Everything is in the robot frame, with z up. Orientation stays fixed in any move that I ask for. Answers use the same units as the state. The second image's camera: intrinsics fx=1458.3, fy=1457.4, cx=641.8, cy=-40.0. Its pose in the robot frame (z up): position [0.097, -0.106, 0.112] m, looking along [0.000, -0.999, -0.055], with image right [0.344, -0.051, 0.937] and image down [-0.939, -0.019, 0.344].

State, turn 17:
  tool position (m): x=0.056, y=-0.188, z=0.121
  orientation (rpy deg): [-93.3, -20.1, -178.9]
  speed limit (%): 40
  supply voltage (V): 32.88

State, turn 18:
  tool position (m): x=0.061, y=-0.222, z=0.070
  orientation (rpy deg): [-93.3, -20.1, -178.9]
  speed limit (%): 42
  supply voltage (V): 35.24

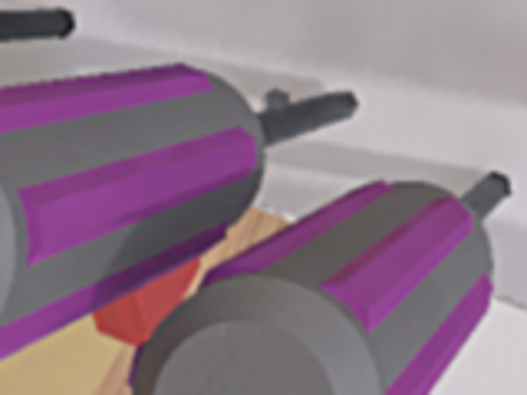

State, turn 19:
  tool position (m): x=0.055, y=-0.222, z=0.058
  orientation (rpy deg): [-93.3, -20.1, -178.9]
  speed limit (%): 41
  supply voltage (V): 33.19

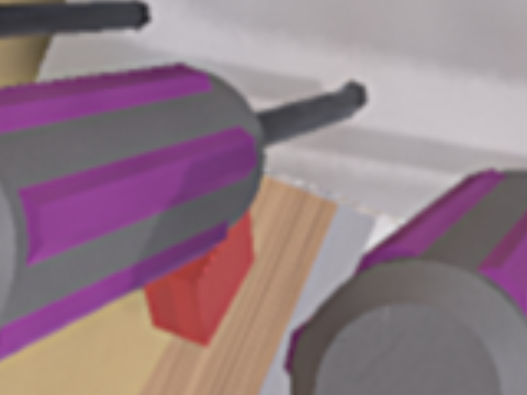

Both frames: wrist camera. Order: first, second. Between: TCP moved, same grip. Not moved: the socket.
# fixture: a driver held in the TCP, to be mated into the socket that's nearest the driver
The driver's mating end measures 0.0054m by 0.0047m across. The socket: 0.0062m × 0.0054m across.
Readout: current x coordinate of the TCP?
0.055
